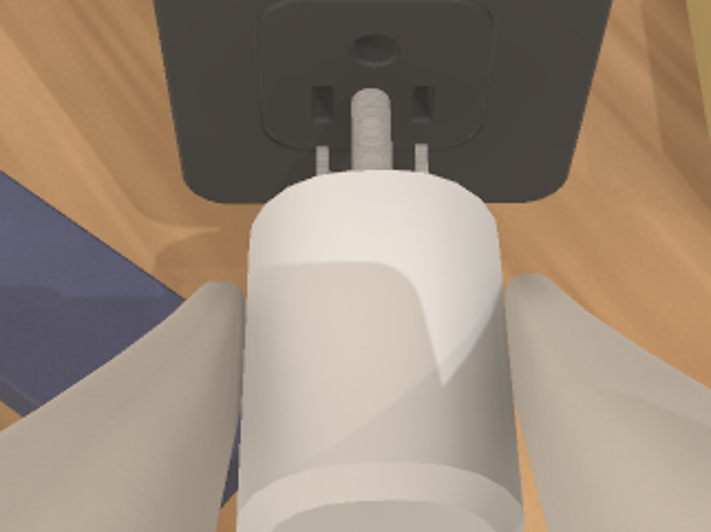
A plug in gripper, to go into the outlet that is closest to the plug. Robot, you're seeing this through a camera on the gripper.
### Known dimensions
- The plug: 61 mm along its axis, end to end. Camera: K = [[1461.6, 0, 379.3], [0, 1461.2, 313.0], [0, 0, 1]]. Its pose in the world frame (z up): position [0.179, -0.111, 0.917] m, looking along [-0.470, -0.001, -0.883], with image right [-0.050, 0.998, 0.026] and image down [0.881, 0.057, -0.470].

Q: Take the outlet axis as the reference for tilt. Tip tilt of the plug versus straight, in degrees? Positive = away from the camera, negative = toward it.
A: +10°
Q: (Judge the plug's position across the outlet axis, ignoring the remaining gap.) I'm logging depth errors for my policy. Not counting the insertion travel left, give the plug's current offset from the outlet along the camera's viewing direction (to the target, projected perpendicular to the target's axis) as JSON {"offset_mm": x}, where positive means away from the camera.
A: {"offset_mm": 6.2}
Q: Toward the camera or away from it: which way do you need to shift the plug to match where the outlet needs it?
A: Toward
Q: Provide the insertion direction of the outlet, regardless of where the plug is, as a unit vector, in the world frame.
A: [-1.00, -0.07, 0.00]
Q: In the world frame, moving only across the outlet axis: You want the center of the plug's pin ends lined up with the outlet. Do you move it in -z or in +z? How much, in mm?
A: +z, 6.3 mm
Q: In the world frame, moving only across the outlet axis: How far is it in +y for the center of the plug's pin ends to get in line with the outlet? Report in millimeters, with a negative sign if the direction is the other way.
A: 0.2
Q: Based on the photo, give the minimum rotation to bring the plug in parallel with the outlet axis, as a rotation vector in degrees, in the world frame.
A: [-1, 10, 0]
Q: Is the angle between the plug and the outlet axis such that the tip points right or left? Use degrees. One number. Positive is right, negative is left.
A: 0
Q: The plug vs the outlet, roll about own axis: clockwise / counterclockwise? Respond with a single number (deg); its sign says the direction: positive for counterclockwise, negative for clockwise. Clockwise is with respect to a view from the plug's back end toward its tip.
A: 2
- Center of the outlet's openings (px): (373, 80)
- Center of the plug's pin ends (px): (371, 132)
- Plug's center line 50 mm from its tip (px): (379, 466)
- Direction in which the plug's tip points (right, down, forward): [-0.02, -0.79, 0.61]
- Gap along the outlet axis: 3.6 mm
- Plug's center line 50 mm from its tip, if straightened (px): (379, 501)
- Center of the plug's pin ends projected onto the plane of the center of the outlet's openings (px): (370, 110)
